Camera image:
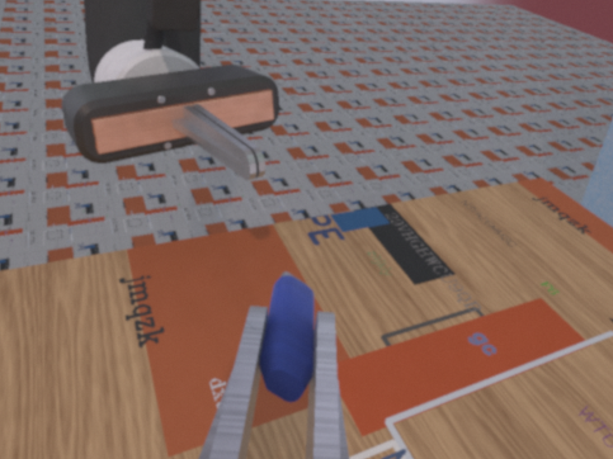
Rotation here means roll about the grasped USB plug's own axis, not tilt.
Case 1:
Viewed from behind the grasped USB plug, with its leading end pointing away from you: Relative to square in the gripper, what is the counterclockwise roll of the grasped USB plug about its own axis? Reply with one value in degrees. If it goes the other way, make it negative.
-28.6

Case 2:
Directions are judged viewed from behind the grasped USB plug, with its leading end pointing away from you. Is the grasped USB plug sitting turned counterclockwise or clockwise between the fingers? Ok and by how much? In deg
Clockwise, 28.6°
